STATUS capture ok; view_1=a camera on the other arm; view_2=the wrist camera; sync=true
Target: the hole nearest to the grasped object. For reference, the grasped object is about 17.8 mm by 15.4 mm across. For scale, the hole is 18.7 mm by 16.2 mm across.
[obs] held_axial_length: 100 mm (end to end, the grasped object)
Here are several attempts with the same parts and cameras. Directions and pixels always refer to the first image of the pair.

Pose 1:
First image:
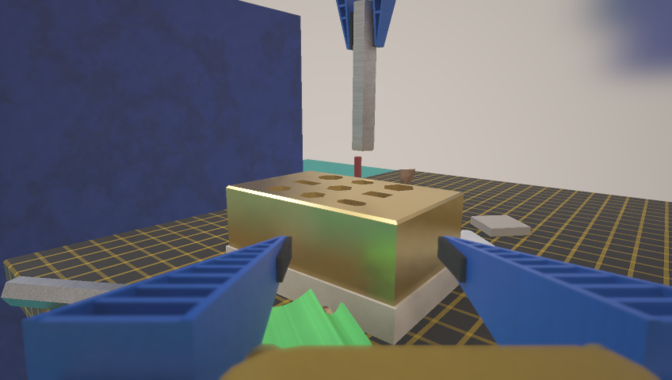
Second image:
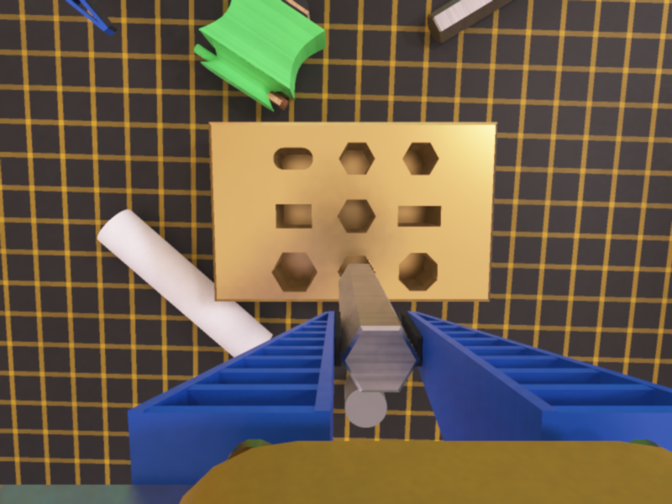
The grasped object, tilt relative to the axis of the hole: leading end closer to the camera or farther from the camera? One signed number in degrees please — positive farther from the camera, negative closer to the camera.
0
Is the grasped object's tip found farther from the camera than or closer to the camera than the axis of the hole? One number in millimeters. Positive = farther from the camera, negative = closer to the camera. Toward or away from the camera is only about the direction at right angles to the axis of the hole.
0.0
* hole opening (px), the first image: (362, 182)
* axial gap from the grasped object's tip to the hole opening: 24.1 mm

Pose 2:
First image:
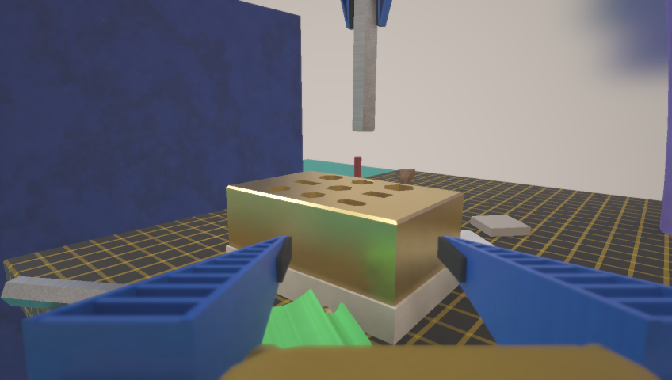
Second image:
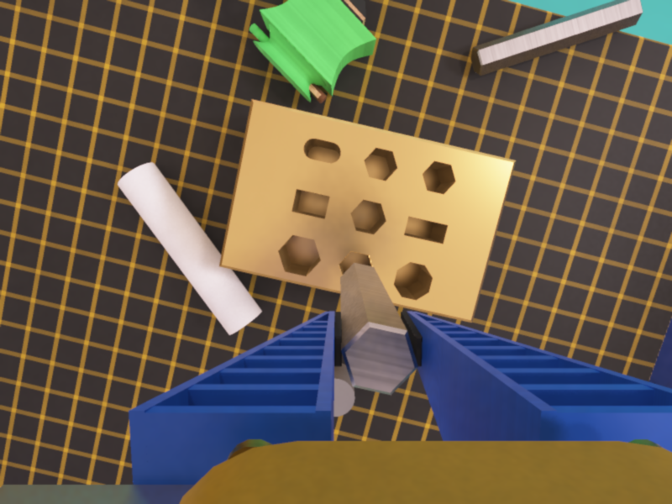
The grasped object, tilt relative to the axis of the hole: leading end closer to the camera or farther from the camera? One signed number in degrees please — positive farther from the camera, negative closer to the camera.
0
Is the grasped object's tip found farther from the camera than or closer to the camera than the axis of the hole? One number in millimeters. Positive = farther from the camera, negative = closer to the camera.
0.0
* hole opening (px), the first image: (362, 182)
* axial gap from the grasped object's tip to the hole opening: 37.6 mm
